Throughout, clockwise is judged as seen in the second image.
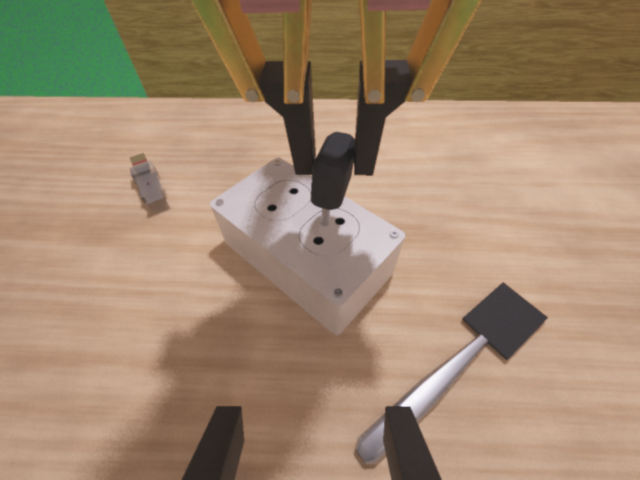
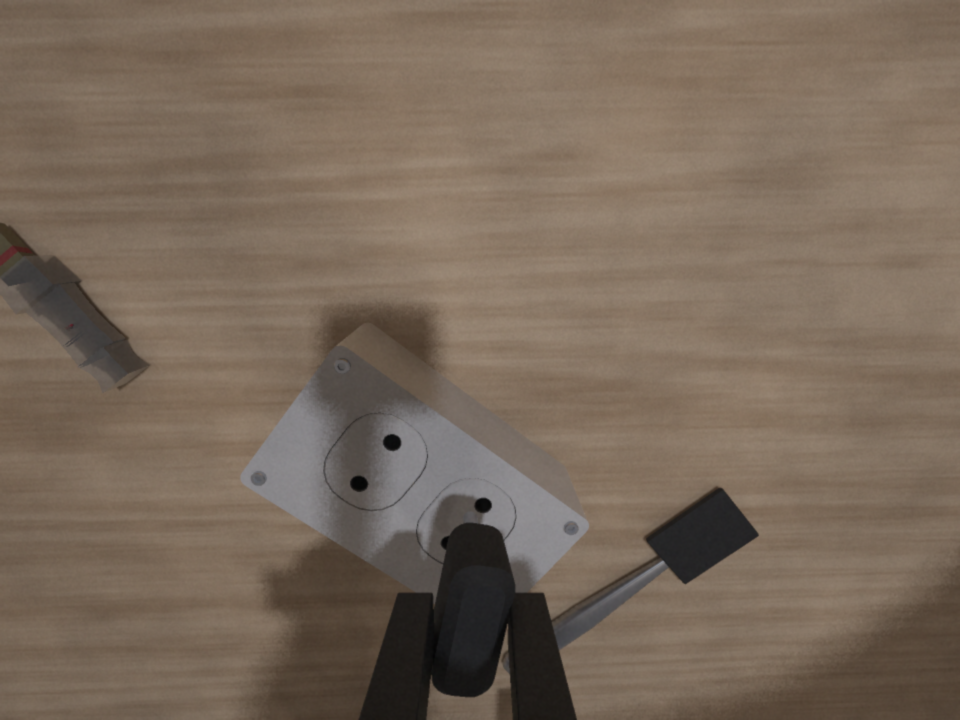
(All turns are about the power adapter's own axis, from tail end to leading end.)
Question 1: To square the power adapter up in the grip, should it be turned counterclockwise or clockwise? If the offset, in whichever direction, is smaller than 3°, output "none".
counterclockwise
